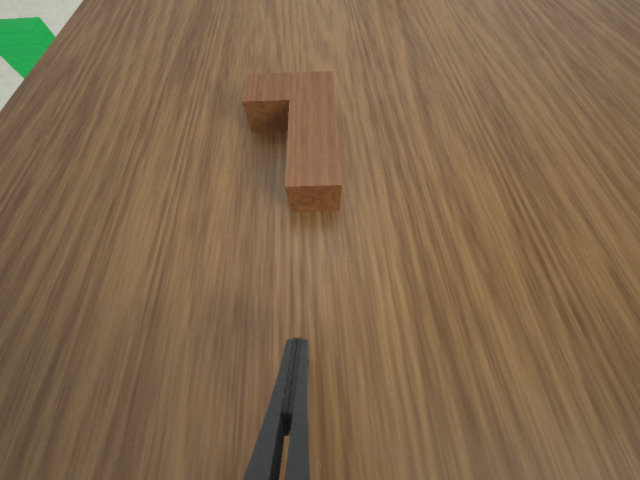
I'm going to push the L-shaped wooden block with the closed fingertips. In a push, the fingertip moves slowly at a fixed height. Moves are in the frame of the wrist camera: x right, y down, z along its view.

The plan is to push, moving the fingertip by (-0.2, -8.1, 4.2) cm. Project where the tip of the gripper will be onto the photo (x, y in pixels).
(300, 157)

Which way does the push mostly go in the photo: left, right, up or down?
up

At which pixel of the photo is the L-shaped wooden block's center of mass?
(302, 128)

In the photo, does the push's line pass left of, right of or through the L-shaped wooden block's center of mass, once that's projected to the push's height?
Through it

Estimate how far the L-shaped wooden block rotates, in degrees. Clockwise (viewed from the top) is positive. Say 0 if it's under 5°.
0

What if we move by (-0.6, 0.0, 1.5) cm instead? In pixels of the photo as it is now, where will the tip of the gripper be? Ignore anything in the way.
(287, 333)

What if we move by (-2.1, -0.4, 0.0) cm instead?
(239, 337)

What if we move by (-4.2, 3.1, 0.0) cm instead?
(179, 435)
